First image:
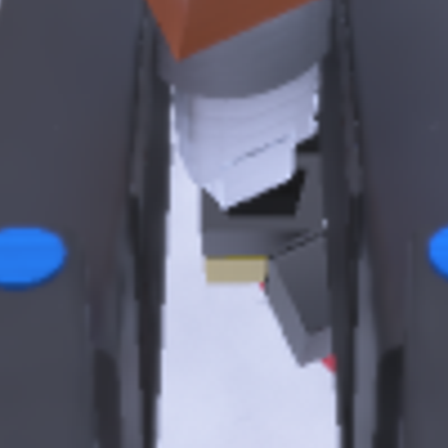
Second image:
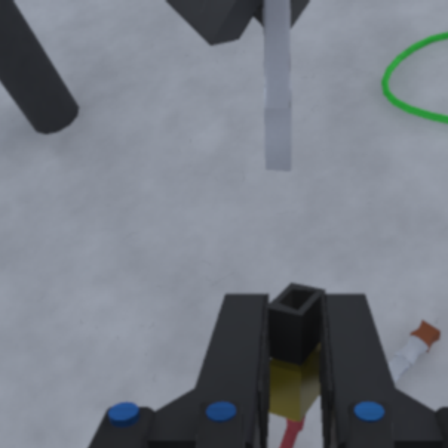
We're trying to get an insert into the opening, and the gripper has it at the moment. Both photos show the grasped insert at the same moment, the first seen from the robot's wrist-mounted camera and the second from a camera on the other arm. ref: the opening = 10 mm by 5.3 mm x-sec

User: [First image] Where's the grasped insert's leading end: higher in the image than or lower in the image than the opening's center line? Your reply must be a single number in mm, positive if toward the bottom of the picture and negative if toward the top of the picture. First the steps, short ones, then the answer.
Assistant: Tip at (246, 170), opening at (261, 193)
Gap along the axis ≈ 27.6 mm
Pushed straight in, it lands at (246, 236)
Its miss has a component of 43.5 px toward the bottom of the picture
Scale that way ≈ 9.27 px/mm
Offset = 43.5 / 9.27 = 4.7 mm
Answer: +4.7
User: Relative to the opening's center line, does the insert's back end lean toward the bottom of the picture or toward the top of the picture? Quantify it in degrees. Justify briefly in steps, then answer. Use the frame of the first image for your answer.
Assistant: Tip at (246, 170)
30 mm back along its center line: (245, 71)
If it were straight, that would be at (245, 71)
The difference has a component of 0.0 px toward the top of the picture
At about 12.59 px/mm, that's 0.0 / 12.59 = 0.0 mm
Its back end leans asin(0.0 / 30) = 0° that way
Answer: 0°
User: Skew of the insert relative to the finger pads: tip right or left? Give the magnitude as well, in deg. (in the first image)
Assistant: 0°
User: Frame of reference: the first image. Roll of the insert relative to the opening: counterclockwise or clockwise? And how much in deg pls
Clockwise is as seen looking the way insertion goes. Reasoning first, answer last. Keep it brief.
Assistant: Across its tip, its midline runs from (202, 190) to (289, 150)
Matched to the opening, that would run from (198, 171) to (294, 170)
So it's rolled about 25° counterclockwise
Answer: 25° counterclockwise
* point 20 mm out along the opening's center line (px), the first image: (262, 142)
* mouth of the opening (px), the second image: (296, 298)
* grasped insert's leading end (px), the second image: (278, 164)
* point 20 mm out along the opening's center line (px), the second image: (296, 208)
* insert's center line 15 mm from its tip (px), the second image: (277, 82)
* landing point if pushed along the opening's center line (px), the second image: (279, 290)
